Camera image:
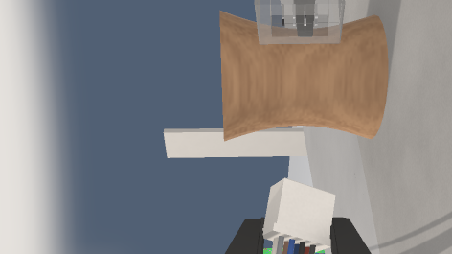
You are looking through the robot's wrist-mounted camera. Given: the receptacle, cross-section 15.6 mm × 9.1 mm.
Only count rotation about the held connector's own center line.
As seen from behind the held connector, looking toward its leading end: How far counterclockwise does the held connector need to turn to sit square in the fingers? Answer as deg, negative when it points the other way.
27
